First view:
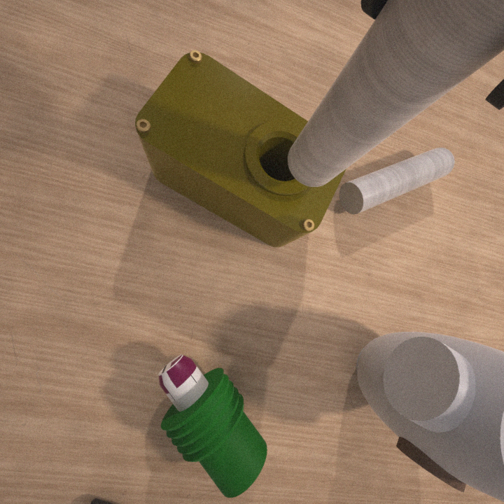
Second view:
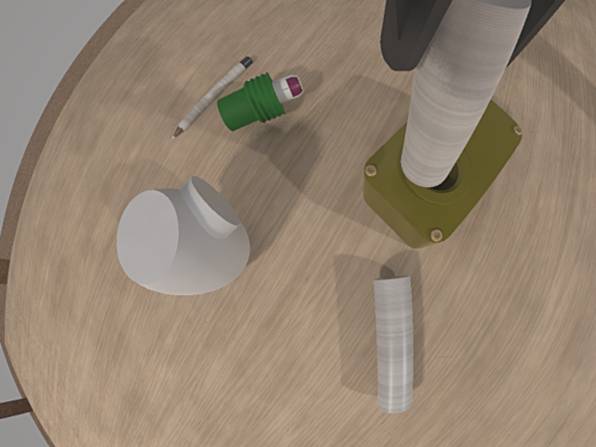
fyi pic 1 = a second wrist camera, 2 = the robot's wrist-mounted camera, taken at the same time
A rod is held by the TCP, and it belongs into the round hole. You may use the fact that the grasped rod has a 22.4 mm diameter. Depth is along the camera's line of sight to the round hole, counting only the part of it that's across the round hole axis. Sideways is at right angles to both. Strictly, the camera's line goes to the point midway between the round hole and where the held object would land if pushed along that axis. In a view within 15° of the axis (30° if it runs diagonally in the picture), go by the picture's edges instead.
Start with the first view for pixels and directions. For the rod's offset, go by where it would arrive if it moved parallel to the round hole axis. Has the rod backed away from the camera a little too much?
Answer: No
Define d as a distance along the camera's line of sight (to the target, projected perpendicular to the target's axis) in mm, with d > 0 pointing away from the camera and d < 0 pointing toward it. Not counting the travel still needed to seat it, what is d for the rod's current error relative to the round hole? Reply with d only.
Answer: -3.4
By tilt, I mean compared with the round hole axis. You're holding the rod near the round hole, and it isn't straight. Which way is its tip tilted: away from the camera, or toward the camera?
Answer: away
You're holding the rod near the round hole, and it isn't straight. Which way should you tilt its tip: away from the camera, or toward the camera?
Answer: toward
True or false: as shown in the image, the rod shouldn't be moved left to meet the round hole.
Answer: False
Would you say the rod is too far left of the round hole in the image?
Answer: No
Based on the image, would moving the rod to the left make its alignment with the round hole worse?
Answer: No
